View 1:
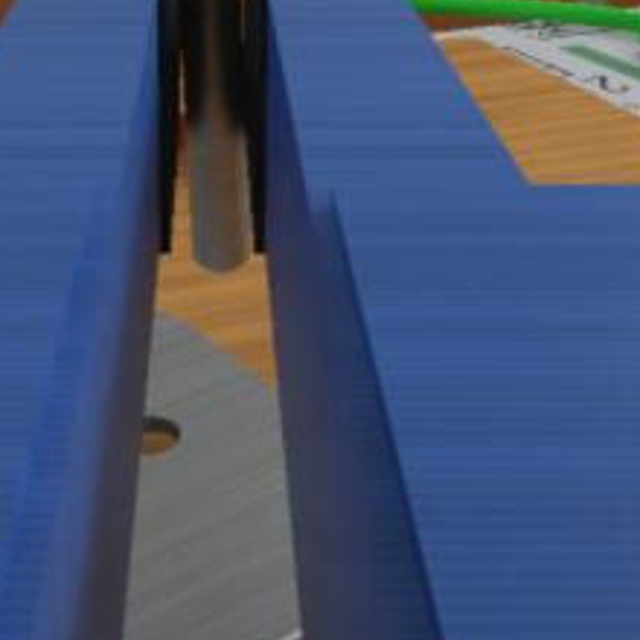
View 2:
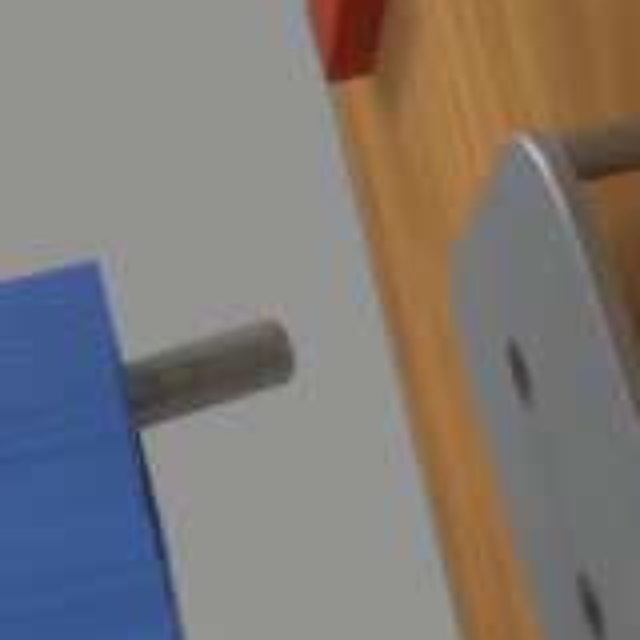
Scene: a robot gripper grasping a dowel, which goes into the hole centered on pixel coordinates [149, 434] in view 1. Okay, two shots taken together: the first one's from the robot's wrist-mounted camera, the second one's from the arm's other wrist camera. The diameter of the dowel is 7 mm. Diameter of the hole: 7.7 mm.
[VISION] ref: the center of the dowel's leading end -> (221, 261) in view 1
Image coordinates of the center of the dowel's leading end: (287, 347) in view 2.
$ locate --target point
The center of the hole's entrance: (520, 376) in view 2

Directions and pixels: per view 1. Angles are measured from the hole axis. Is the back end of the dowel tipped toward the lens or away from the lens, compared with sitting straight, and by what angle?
Toward the lens, 6.5°

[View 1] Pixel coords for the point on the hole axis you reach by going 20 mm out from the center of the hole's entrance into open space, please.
(147, 283)

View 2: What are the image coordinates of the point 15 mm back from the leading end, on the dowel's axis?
(148, 391)

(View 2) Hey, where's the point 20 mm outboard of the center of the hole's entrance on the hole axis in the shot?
(329, 419)

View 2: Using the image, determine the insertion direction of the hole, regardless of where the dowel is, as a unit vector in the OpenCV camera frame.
[0.97, -0.23, -0.08]

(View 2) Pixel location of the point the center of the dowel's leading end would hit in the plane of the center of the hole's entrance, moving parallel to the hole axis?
(506, 297)

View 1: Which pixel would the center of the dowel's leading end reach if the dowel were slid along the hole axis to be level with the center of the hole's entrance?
(221, 431)
